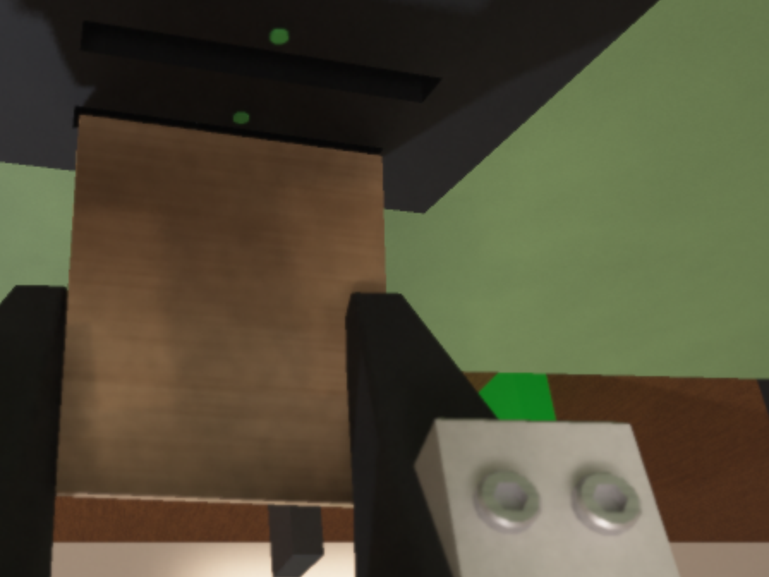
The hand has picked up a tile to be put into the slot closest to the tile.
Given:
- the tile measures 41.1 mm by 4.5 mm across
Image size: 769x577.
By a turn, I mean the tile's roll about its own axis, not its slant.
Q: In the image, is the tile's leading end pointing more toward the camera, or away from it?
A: away
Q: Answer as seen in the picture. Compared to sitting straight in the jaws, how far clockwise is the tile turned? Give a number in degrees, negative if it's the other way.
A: 12
